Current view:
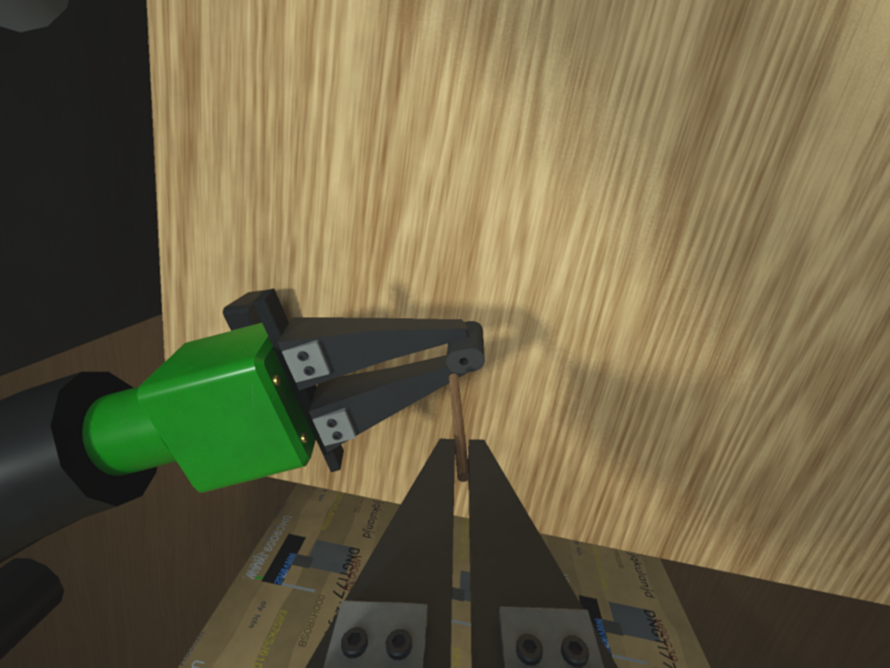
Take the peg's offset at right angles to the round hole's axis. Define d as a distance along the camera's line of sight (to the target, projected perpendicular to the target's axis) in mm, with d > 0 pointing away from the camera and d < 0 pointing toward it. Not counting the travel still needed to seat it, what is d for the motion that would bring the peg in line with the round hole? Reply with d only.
0.9
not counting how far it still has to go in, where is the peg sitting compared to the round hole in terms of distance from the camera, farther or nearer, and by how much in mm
nearer, 0.9 mm
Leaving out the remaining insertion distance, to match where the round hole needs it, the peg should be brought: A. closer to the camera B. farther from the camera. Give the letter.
B
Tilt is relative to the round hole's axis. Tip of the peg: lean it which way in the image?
Right
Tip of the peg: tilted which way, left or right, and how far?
5° to the left
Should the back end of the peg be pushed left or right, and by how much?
Left, 5°
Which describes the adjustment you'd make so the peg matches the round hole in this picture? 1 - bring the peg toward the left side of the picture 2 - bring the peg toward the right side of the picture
2
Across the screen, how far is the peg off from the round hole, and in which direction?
4.4 mm to the left
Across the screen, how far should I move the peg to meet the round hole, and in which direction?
4.4 mm to the right
